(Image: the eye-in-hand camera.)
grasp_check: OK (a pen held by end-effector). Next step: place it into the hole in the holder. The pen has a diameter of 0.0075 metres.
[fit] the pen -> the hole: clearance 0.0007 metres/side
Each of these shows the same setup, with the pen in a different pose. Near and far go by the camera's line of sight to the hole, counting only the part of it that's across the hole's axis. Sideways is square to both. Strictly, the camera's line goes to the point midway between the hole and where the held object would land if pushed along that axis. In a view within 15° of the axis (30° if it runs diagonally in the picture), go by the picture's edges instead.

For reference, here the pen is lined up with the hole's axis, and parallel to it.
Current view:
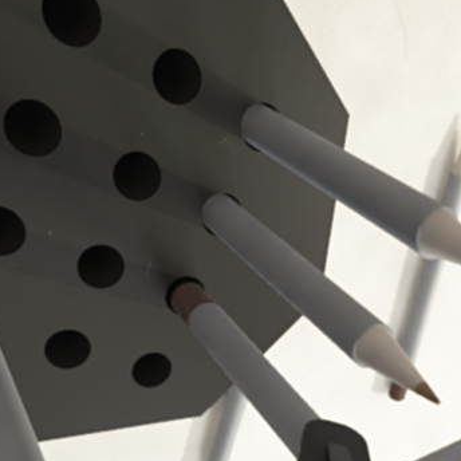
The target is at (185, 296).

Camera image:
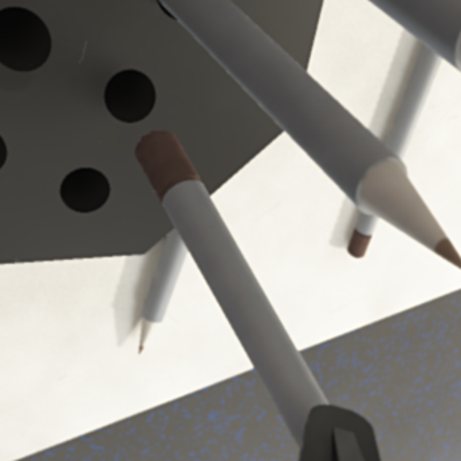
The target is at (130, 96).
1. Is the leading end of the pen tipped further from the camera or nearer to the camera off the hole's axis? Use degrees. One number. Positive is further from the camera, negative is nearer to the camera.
-19

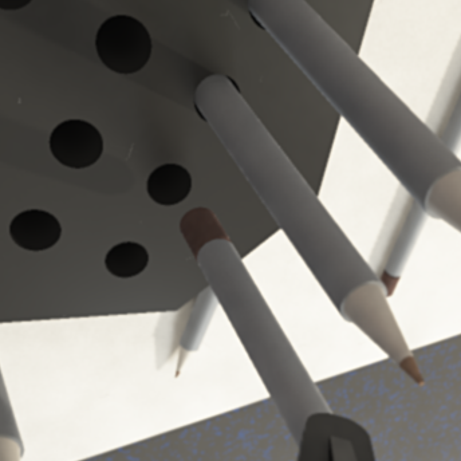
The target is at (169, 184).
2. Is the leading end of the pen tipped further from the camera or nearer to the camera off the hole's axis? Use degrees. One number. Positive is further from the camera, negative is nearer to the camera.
-1

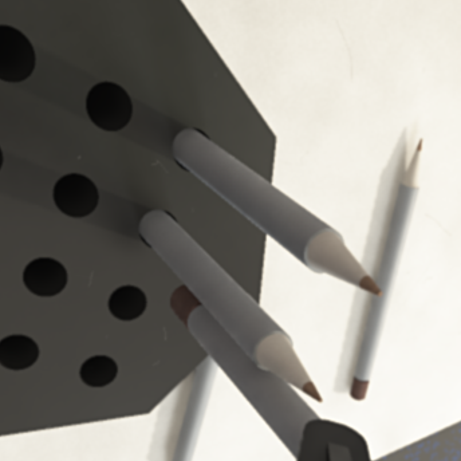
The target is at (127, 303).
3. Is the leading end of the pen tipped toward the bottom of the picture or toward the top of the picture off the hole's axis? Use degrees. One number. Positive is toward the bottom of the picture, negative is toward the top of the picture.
0

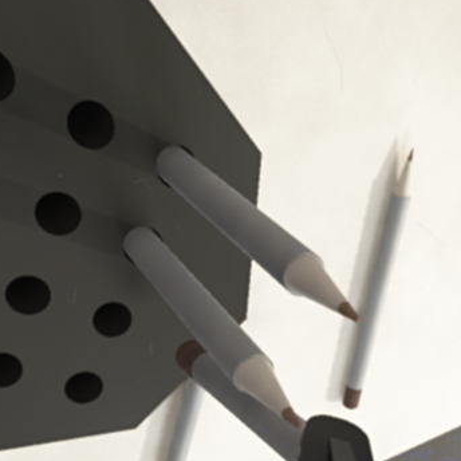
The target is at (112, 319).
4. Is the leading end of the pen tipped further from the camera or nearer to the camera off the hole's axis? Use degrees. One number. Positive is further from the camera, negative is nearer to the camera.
11

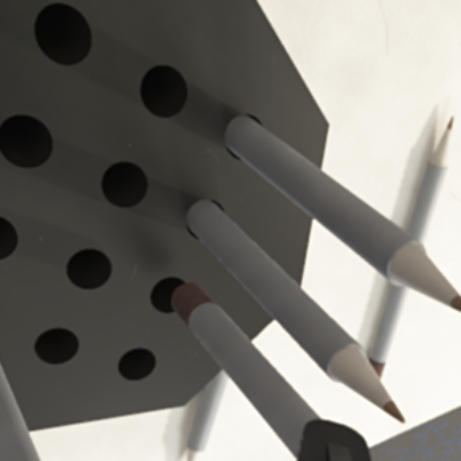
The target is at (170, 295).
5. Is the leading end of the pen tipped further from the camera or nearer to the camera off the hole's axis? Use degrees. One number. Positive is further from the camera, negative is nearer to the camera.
4

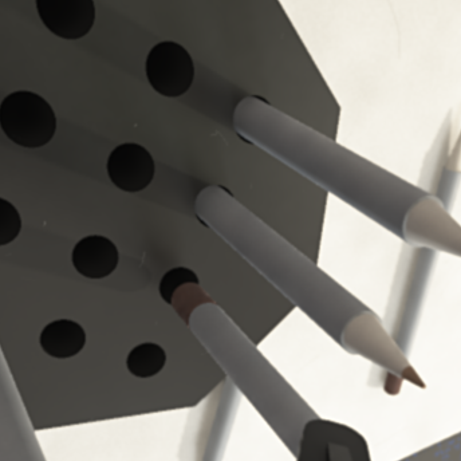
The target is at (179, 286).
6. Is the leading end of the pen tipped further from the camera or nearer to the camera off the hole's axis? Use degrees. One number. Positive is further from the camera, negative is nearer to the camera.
0

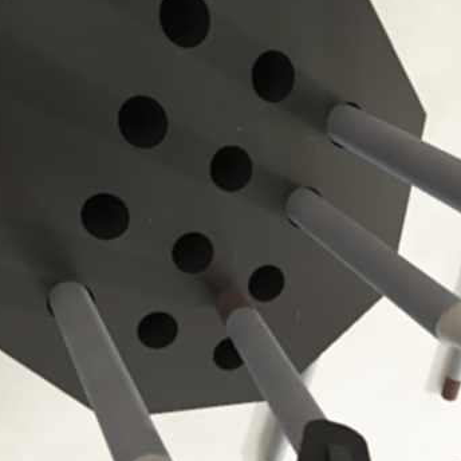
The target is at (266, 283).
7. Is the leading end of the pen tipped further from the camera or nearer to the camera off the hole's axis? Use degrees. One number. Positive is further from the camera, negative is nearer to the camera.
5
